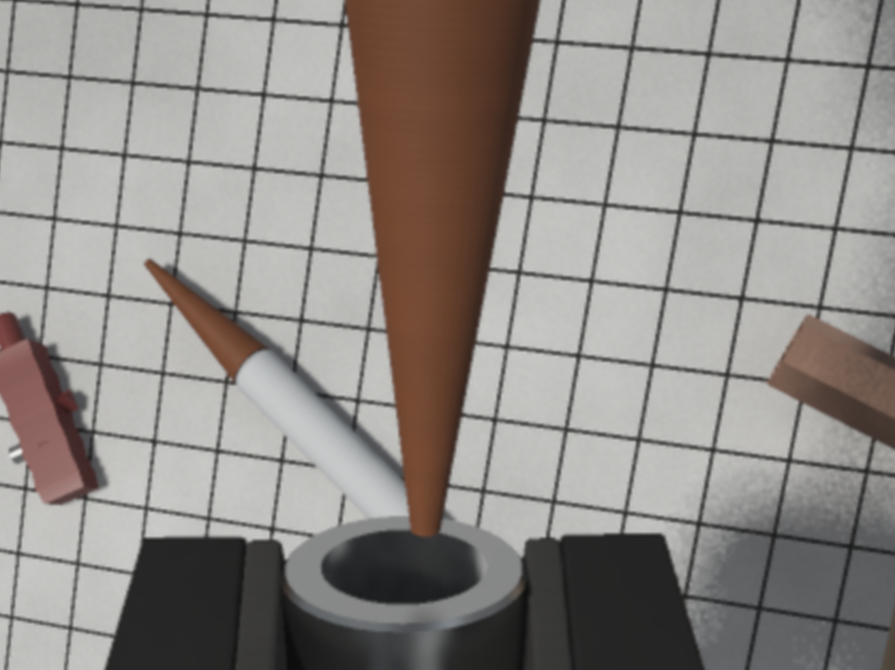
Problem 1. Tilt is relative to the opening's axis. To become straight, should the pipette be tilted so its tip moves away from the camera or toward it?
It should be tilted so its tip moves toward the camera.

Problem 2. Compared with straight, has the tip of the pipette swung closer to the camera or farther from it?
farther

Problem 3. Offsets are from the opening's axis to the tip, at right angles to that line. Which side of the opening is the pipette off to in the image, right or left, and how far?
Right, 1.5 mm

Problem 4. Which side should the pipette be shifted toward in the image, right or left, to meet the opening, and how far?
Left, 1.5 mm

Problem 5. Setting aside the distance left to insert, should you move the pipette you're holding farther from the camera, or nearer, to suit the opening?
Farther

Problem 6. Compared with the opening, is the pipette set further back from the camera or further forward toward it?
Further forward

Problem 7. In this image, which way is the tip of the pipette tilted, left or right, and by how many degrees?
Left, 2 degrees

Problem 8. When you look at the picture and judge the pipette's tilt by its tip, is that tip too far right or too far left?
The tip is too far left.
